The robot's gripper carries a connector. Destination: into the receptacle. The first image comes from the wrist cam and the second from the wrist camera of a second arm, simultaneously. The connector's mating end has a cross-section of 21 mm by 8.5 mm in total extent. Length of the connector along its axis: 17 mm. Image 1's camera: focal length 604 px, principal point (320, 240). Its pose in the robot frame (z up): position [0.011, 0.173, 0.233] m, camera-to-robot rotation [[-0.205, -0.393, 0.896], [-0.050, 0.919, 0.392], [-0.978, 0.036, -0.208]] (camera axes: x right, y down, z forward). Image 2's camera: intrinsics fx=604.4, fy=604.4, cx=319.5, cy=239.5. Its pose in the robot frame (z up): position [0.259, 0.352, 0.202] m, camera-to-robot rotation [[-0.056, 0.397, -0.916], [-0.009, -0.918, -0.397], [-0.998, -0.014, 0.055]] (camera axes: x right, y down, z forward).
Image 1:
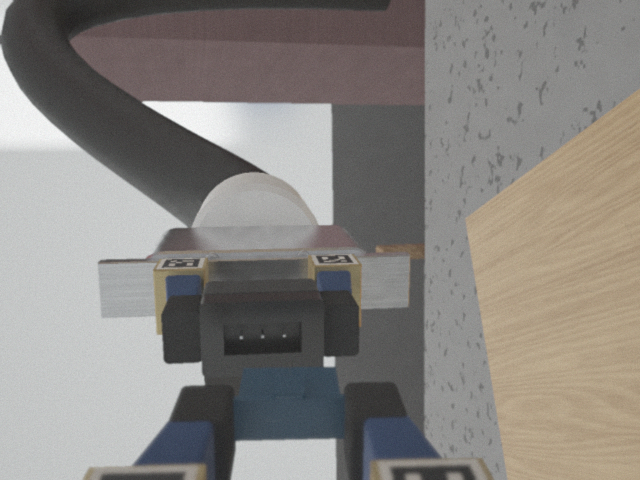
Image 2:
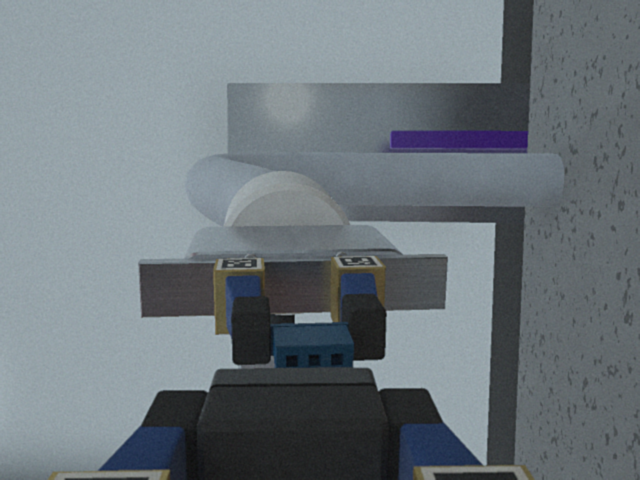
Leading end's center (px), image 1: (289, 384)
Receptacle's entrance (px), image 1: (263, 338)
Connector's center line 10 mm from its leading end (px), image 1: (289, 404)
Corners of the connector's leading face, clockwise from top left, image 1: (243, 367), (335, 366), (335, 400), (244, 401)
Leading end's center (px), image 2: (314, 360)
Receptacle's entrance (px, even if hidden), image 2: (294, 414)
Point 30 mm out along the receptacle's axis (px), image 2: (294, 360)
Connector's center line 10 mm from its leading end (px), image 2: (311, 346)
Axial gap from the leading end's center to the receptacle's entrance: 30 mm
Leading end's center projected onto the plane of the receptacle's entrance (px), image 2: (318, 413)
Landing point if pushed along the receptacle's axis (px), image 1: (282, 338)
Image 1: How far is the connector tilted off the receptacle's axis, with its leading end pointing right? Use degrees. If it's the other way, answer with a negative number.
4
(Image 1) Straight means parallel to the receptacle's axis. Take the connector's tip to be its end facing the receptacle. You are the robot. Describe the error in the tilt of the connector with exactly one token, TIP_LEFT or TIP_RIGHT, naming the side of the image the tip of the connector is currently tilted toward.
TIP_RIGHT
